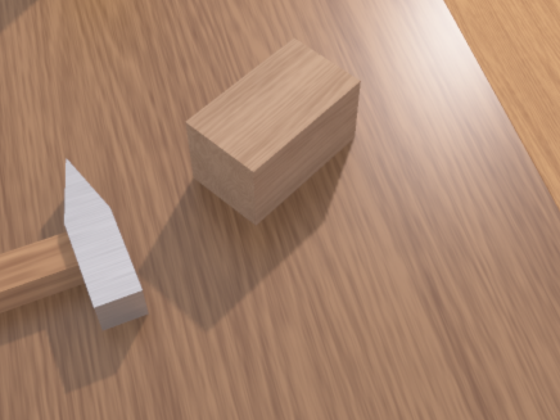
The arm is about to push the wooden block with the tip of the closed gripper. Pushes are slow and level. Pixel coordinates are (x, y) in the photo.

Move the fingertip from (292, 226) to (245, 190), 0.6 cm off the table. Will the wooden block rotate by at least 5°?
Yes
